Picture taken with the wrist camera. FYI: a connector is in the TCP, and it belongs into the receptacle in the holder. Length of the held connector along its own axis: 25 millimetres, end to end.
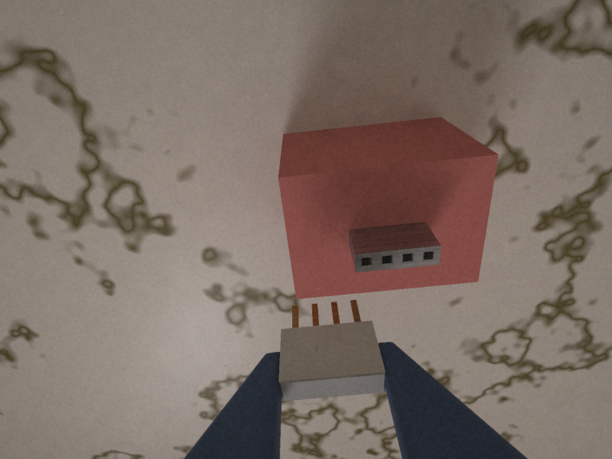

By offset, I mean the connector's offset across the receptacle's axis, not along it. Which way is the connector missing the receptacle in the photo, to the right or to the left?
It's missing it to the left.

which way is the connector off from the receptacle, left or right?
left

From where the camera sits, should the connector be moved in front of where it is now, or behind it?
in front

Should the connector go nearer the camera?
Yes
